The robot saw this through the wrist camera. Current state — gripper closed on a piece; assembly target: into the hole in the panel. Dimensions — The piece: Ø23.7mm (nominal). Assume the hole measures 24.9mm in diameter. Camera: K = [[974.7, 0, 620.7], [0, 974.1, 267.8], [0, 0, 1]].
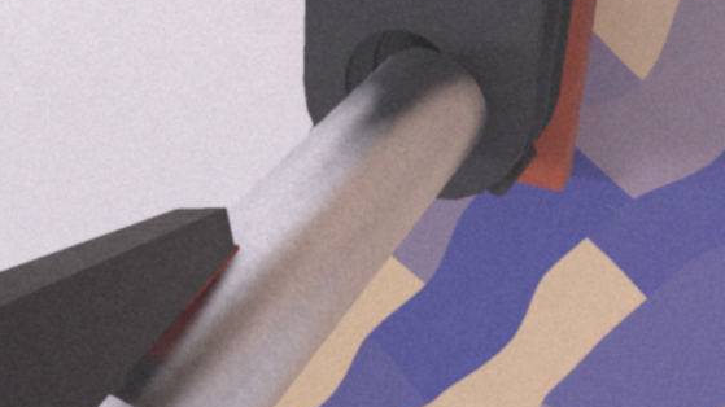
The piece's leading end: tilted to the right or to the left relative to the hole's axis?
right
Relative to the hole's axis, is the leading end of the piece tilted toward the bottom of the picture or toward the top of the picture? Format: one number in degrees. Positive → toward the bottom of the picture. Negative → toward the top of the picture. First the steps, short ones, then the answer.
Leading end at (435, 99)
50 mm back along its center line: (307, 241)
If it were straight, that would be at (323, 182)
The difference has a component of 64.5 px toward the bottom of the picture
At about 5.98 px/mm, that's 64.5 / 5.98 = 10.8 mm
Its rear end leans asin(10.8 / 50) = 12° that way, so its leading end points toward the top of the picture
Final answer: -12
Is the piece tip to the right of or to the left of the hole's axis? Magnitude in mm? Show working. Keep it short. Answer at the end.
Leading end at (435, 99), hole at (402, 90)
Gap along the axis ≈ 4.2 mm
Pushed straight in, it lands at (442, 93)
Its miss has a component of 39.9 px to the right
Scale that way ≈ 4.67 px/mm
Offset = 39.9 / 4.67 = 8.5 mm
Final answer: right, 8.5 mm
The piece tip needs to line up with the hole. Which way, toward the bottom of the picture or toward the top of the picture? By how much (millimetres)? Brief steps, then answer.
Leading end at (435, 99), hole at (402, 90)
Gap along the axis ≈ 4.2 mm
Pushed straight in, it lands at (442, 93)
Its miss has a component of 1.3 px toward the bottom of the picture
Scale that way ≈ 4.83 px/mm
Offset = 1.3 / 4.83 = 0.3 mm
Final answer: up, 0.3 mm
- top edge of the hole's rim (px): (396, 29)
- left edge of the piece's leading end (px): (390, 94)
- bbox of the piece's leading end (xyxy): [390, 53, 480, 142]
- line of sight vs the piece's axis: 38 degrees
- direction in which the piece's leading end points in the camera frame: [0.26, -0.59, 0.76]
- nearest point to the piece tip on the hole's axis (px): (394, 96)
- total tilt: 14 degrees
